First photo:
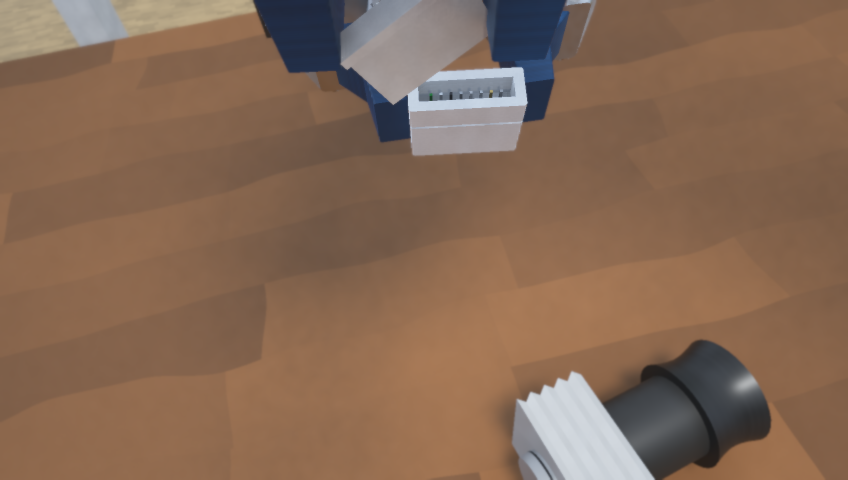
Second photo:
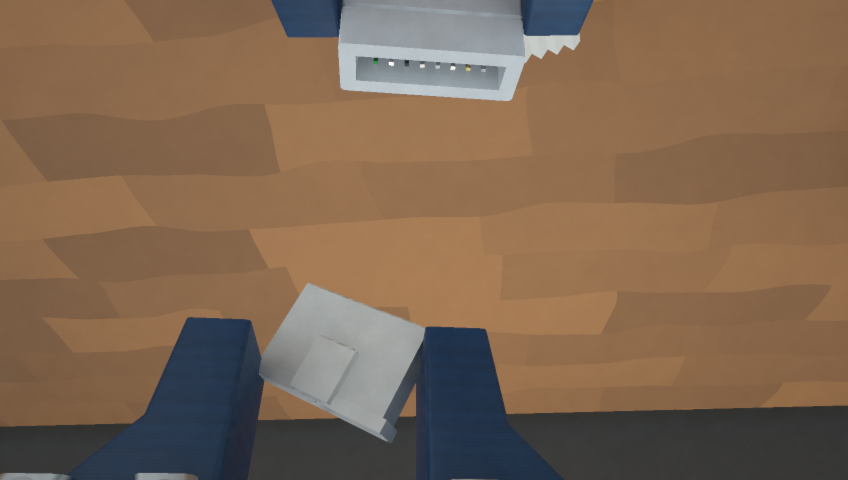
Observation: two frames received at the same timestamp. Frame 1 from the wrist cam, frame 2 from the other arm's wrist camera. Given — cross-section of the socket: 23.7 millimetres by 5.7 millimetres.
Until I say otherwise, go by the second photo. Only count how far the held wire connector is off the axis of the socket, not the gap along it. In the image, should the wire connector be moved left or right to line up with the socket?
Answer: Right
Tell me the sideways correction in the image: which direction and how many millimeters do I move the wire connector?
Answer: Right, 8.2 mm
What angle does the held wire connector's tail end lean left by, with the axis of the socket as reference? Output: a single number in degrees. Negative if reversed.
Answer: 26.0
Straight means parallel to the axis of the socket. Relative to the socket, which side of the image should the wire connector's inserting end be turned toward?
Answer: Left
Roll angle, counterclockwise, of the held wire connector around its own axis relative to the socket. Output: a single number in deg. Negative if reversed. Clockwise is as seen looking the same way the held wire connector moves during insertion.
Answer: 21.1
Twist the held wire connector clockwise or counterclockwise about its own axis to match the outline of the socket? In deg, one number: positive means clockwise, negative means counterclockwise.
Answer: 21.1
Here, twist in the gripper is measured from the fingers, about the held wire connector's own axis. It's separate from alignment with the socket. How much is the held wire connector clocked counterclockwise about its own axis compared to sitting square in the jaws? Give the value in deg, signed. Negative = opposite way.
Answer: 21.4
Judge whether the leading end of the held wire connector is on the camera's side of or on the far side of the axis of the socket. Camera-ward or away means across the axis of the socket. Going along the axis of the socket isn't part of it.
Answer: Far side
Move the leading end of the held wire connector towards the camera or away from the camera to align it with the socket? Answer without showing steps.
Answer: Towards
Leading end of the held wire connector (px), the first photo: (439, 58)
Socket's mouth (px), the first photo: (466, 89)
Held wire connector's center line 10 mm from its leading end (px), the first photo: (413, 28)
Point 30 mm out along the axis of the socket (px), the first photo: (473, 2)
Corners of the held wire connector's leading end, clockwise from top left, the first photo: (384, 86), (487, 10), (499, 28), (394, 105)
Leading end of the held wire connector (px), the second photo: (370, 310)
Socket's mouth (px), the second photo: (429, 73)
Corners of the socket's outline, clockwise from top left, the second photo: (355, 56), (506, 66), (499, 90), (356, 80)
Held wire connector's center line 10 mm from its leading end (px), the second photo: (338, 366)
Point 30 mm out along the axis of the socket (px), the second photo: (428, 243)
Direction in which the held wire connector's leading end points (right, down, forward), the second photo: [0.45, -0.80, 0.40]
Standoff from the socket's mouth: 34.8 mm
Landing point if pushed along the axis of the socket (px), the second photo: (380, 130)
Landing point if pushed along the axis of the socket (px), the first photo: (439, 149)
